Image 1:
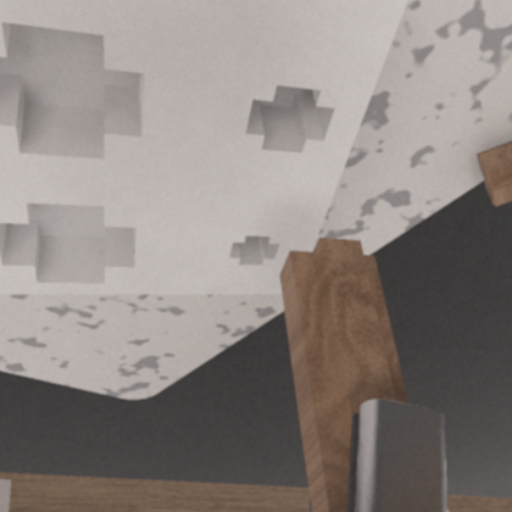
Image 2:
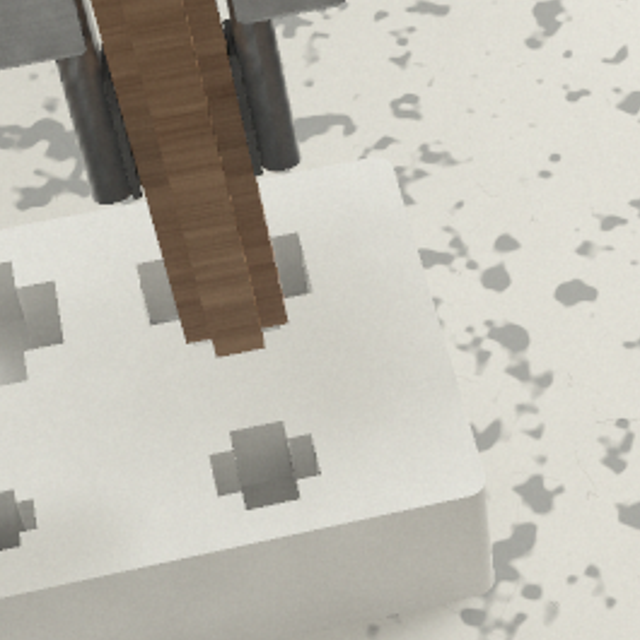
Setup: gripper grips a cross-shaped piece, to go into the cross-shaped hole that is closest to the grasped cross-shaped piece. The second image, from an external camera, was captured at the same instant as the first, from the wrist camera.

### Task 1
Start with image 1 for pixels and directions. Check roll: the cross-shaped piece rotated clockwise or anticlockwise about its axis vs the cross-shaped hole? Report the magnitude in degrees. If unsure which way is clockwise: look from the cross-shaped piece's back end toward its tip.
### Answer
Clockwise, 2 degrees

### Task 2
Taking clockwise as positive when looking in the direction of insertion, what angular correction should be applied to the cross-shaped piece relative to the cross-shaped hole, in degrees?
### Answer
-2°

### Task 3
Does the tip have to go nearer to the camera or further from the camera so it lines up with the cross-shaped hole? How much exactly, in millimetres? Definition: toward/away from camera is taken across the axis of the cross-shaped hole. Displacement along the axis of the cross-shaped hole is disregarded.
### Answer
Nearer, 0.4 mm

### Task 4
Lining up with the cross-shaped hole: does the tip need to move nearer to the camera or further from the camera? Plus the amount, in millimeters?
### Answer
Nearer, 0.4 mm

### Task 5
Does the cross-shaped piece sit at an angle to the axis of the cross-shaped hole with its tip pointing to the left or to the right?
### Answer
Right

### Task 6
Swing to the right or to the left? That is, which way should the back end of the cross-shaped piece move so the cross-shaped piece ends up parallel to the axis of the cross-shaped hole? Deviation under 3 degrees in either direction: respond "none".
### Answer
none

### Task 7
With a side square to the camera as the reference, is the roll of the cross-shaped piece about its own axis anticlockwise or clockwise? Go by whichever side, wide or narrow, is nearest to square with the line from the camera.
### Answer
Clockwise
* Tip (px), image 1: (326, 265)
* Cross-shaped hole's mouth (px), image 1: (290, 121)
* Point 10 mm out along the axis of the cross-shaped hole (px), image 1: (296, 151)
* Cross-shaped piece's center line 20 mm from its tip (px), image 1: (343, 353)
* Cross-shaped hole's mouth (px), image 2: (264, 464)
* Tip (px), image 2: (234, 316)
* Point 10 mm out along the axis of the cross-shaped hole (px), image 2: (257, 430)
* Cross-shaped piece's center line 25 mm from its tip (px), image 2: (208, 212)
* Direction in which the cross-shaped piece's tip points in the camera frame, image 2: [0.06, 0.66, 0.75]
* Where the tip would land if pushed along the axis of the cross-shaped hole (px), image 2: (266, 469)
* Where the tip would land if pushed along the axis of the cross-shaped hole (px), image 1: (295, 121)
